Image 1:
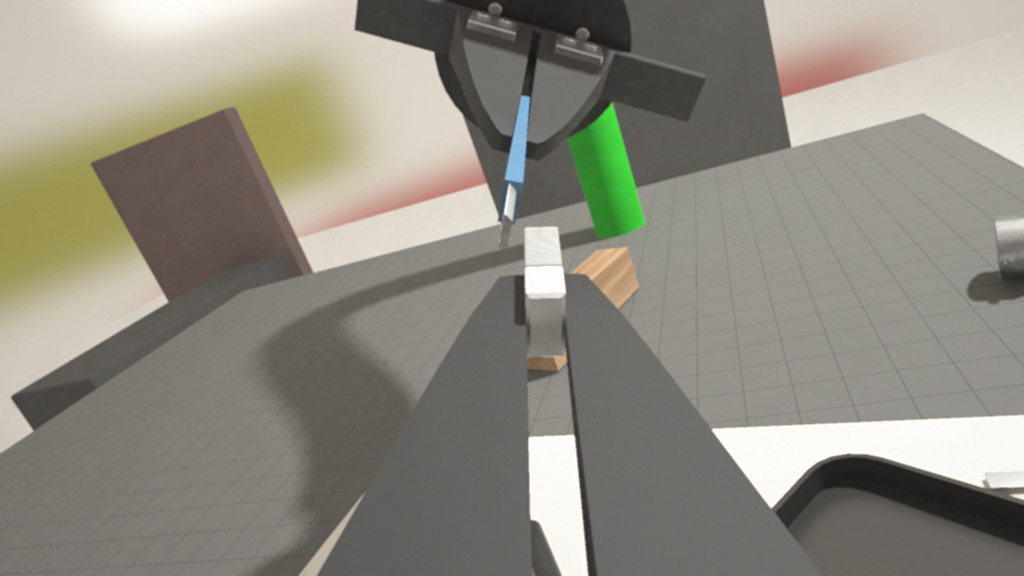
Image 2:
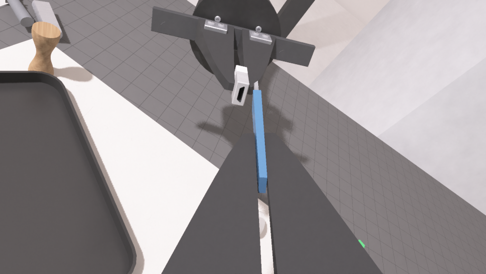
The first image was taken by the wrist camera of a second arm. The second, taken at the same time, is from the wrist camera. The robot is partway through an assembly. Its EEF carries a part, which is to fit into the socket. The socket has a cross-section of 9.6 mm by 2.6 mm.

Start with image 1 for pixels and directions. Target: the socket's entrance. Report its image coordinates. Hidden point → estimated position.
(541, 256)
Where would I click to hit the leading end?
(505, 233)
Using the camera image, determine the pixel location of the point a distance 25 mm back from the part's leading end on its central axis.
(513, 179)
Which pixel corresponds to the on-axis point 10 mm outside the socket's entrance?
(539, 232)
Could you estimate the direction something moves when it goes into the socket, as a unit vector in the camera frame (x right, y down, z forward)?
[0.00, 0.55, -0.84]
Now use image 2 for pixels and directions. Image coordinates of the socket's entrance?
(240, 94)
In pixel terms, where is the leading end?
(255, 88)
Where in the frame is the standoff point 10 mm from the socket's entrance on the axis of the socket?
(241, 103)
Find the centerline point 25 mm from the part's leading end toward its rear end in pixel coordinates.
(257, 110)
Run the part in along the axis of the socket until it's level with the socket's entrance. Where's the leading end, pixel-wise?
(255, 88)
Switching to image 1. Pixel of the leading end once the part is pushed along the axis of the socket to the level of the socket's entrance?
(505, 234)
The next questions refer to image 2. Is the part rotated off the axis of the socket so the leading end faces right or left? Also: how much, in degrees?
3° right
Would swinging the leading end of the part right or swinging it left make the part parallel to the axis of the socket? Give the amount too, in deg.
3° left
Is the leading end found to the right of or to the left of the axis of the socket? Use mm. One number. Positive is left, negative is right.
-8
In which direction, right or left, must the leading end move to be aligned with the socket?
Left
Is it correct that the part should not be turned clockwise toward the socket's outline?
No
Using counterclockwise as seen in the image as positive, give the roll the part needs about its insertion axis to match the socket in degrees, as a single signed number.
-12
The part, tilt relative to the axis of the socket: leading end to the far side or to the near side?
Far side
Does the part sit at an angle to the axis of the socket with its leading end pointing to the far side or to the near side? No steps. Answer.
Far side
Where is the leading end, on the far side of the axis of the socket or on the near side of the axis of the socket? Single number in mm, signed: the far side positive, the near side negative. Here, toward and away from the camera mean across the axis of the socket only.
-2
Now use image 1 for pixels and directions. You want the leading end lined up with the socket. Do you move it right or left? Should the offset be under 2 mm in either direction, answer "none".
Right
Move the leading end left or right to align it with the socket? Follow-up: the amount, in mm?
7 mm right
